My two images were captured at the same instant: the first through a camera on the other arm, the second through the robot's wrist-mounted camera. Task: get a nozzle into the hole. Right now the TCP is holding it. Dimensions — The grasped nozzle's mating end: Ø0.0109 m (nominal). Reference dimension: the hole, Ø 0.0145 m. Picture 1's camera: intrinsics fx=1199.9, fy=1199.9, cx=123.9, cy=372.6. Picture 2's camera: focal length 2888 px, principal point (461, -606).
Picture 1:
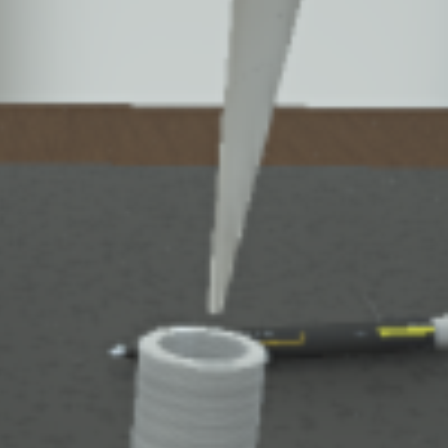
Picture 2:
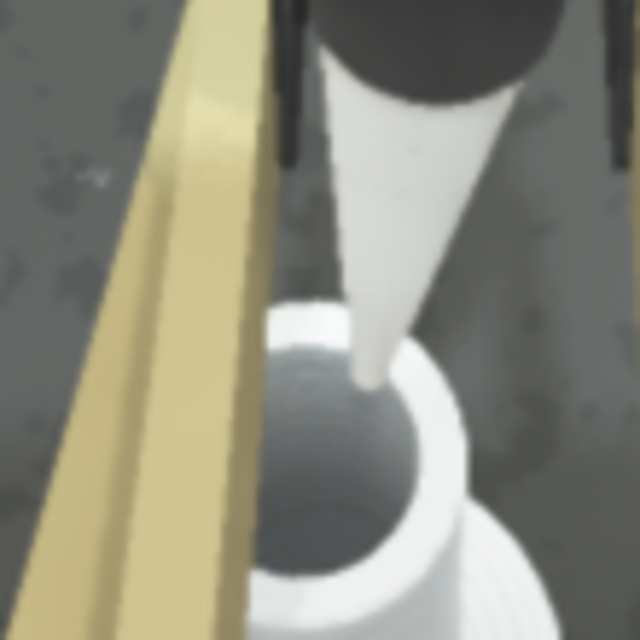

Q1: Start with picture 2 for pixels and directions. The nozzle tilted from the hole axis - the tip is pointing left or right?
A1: left

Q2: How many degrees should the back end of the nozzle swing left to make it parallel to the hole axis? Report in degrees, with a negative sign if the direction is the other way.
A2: 4

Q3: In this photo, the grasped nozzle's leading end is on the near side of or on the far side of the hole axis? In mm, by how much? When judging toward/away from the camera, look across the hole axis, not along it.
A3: far side, 3.5 mm

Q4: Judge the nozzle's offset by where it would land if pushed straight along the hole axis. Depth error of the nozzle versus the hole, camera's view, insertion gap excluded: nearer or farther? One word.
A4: farther
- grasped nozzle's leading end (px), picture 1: (214, 311)
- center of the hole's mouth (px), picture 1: (203, 345)
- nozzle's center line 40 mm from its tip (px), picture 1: (257, 54)
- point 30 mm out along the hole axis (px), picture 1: (221, 153)
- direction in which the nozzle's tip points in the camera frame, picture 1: [-0.14, 0.94, 0.30]
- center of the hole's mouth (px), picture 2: (305, 458)
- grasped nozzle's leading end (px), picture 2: (370, 371)
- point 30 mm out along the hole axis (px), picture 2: (283, 283)
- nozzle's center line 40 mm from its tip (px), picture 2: (414, 105)
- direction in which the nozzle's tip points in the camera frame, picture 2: [-0.08, 0.61, 0.79]
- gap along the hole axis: 4.0 mm
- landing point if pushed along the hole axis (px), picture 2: (371, 393)
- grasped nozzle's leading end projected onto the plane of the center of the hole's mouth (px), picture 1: (212, 335)
